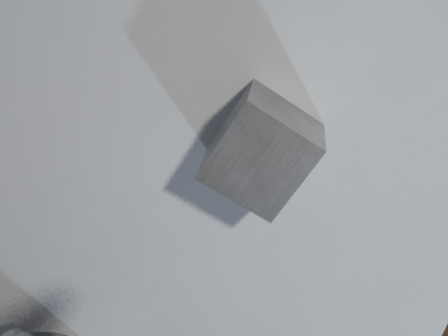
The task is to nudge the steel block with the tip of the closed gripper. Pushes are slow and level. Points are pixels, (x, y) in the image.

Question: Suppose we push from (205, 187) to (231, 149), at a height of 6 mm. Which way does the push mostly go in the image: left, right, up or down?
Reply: up

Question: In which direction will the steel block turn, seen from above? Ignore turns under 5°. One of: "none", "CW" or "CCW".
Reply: CW
